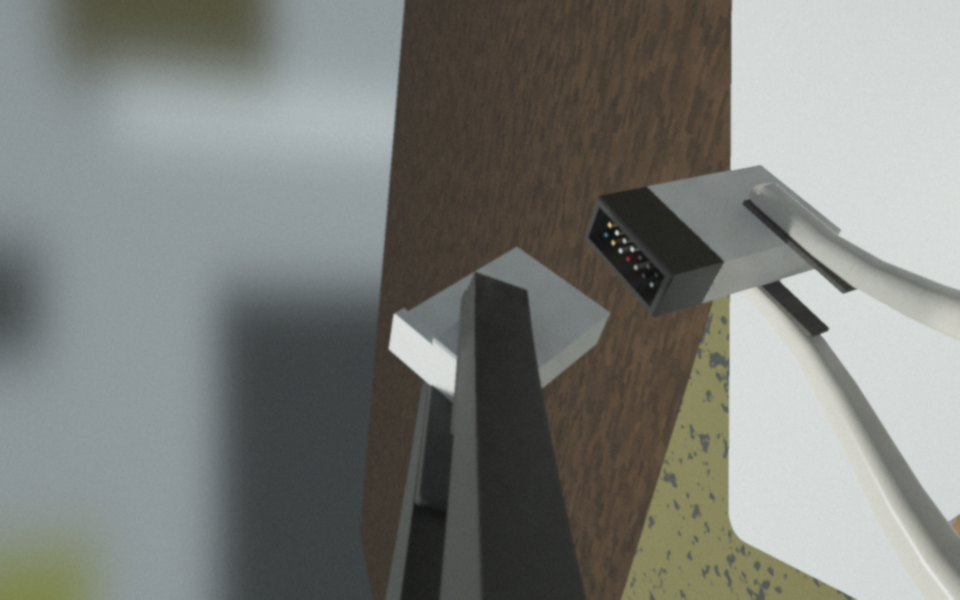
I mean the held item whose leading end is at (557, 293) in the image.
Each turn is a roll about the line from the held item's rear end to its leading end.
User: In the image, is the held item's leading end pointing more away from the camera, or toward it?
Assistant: Away

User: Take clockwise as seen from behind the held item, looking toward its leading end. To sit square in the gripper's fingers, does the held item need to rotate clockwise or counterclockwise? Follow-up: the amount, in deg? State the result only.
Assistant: Clockwise, 3 degrees

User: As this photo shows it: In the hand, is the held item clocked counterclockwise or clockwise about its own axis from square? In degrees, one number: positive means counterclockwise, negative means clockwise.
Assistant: +3
